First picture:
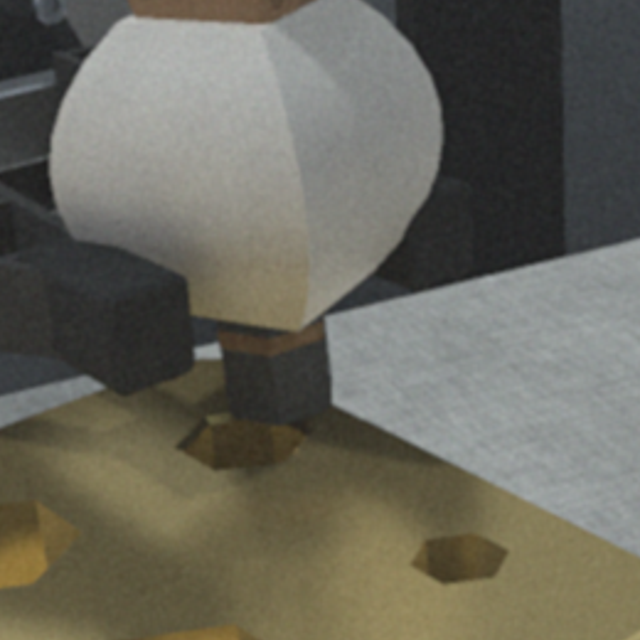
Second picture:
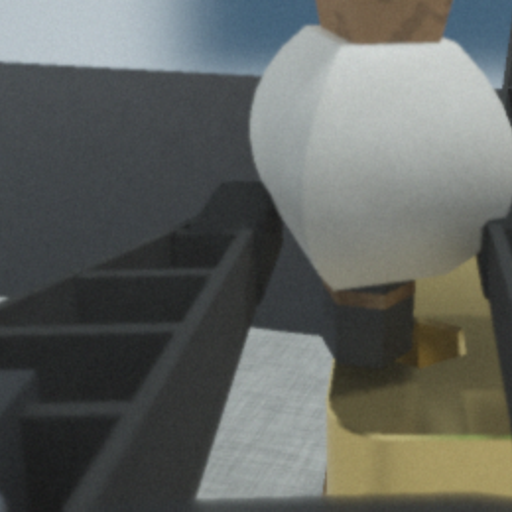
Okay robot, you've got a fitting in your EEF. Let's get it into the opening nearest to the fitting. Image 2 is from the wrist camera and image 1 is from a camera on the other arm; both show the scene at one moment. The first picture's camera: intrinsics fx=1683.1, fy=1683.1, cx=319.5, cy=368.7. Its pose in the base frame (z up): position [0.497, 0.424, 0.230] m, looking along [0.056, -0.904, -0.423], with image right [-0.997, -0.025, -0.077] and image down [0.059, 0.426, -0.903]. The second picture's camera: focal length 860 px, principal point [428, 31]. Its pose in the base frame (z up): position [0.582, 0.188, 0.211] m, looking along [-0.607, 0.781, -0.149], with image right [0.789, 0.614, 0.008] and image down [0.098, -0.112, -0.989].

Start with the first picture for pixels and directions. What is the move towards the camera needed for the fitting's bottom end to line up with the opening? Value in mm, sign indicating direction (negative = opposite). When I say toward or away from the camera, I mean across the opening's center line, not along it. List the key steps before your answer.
The first picture: tip at [282, 400], opening at [244, 438]
The second picture: tip at [366, 346], opening at [419, 340]
Let g be the gap along the axis, d the offset away from the first picture's camera, and s the offset to the right in the first picture
s ≈ 4.2 mm
In the first picture it looks 3.5 mm out along the axis: 0.89 g + 0.46 d - 0.01 s = 3.5
In the second picture it looks -0.8 mm out along the axis: 0.88 g - 0.4 d + 0.25 s = -0.8
Solving: g = 0.7 mm, d = 6.3 mm
Final answer: 6.3
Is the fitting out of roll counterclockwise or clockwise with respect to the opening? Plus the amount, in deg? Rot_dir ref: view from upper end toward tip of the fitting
counterclockwise, 21 deg
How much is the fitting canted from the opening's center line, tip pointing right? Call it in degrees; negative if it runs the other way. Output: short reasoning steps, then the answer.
Tip at [282, 400]
30 mm back along its center line: [246, 124]
If it were straight, that would be at [255, 121]
The difference has a component of 9.3 px left
At about 10.39 px/mm, that's 9.3 / 10.39 = 0.9 mm
Its upper end leans asin(0.9 / 30) = 2° that way, so its tip points right
Final answer: 2
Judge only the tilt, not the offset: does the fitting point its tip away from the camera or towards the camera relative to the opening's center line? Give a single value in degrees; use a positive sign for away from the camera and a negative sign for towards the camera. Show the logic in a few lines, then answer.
If it were straight, the fitting would be seen about 64° from end-on
It's seen about 63° from end-on
Its upper end leans 64 - 63 = 1° towards the camera, so its tip points away from the camera
Final answer: 1
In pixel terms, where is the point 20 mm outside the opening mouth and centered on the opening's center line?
[224, 253]
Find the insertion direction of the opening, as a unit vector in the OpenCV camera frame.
[0.08, 0.90, 0.42]
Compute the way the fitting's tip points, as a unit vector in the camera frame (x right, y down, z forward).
[0.11, 0.89, 0.44]
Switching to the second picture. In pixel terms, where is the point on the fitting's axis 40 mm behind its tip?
[377, 47]
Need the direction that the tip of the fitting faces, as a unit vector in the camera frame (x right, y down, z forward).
[-0.05, 0.99, 0.15]
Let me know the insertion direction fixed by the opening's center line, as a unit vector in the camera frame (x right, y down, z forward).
[-0.01, 0.99, 0.15]
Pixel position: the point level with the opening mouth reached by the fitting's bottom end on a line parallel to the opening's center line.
[366, 352]
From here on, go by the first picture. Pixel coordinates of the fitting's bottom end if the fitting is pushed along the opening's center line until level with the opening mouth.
[282, 406]
